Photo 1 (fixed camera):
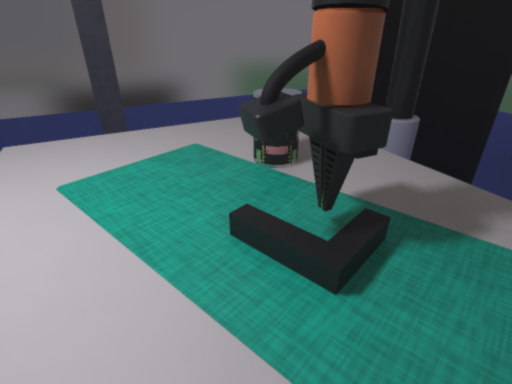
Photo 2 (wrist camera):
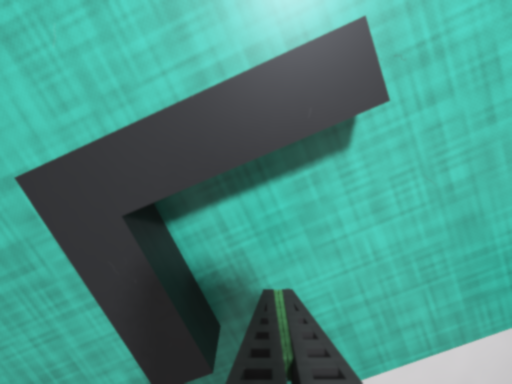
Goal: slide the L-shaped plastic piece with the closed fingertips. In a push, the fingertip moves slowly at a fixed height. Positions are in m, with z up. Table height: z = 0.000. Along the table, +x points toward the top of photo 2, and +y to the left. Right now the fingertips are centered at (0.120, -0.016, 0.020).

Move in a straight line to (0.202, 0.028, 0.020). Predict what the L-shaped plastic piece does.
It slides, and turns counterclockwise by about 20° (seen from above).

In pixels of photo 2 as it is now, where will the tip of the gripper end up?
(155, 93)

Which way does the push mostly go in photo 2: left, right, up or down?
up

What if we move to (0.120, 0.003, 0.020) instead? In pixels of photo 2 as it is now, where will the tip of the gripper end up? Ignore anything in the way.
(231, 298)
